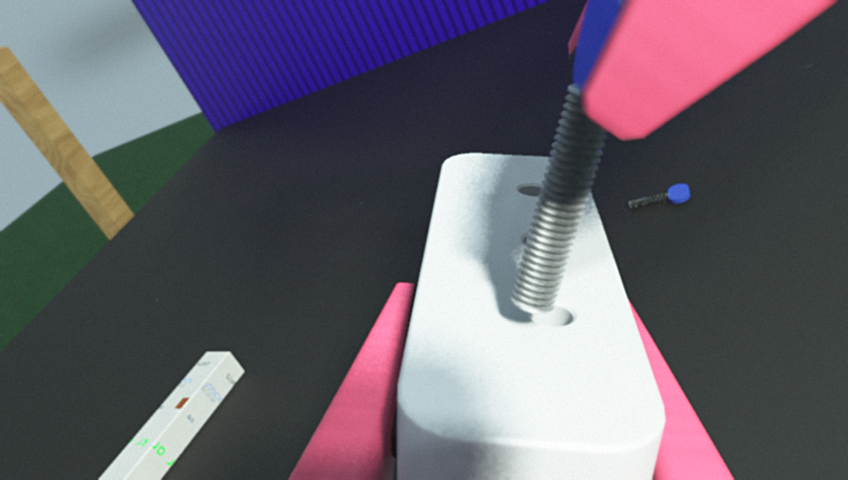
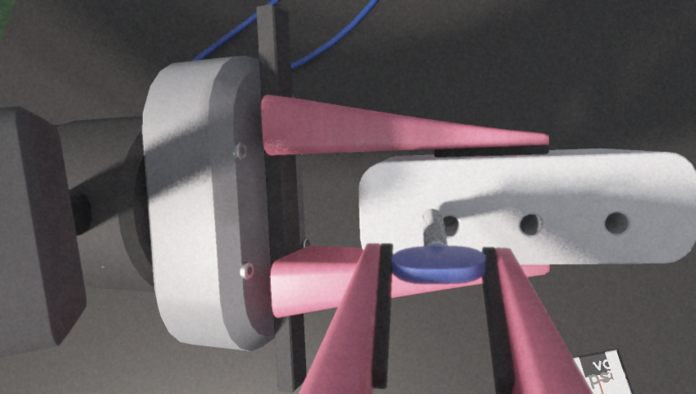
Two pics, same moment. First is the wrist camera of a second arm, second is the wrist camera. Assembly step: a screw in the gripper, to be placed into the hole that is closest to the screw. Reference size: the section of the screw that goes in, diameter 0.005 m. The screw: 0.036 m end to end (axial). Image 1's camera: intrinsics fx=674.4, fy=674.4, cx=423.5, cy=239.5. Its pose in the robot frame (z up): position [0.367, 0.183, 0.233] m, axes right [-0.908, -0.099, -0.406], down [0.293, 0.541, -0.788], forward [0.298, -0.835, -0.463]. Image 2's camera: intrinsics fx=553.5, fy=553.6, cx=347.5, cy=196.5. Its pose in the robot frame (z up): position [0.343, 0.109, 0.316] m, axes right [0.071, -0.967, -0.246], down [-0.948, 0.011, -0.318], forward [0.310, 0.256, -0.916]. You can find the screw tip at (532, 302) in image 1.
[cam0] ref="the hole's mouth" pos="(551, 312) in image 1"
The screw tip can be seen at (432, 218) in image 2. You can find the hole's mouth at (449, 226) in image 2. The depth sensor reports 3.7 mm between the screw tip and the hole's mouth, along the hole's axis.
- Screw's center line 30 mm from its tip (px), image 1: (613, 23)
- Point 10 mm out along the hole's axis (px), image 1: (560, 236)
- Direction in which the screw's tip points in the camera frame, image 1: [-0.18, 0.89, 0.43]
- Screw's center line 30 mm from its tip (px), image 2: (438, 265)
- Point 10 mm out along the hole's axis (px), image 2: (451, 233)
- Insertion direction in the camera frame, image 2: [0.14, -0.10, 0.98]
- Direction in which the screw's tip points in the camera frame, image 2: [0.11, -0.26, 0.96]
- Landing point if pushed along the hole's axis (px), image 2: (432, 215)
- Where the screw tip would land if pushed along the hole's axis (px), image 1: (529, 330)
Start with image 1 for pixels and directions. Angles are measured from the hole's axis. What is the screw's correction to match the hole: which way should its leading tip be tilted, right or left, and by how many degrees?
Right, 9 degrees
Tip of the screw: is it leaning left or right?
Left.
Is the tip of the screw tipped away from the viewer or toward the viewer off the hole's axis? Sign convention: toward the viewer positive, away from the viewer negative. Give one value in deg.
+3
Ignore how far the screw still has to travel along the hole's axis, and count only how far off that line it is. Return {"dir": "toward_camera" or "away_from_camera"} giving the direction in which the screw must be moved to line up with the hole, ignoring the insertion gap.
{"dir": "away_from_camera"}
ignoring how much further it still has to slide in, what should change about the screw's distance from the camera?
make it farther
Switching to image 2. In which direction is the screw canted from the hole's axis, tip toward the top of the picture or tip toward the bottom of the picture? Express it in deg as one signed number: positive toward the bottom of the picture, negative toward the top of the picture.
-9
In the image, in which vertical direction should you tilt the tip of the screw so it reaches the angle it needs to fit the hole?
Down
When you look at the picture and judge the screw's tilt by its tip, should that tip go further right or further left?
The tip should go further right.
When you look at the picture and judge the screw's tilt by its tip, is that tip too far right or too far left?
The tip is too far left.
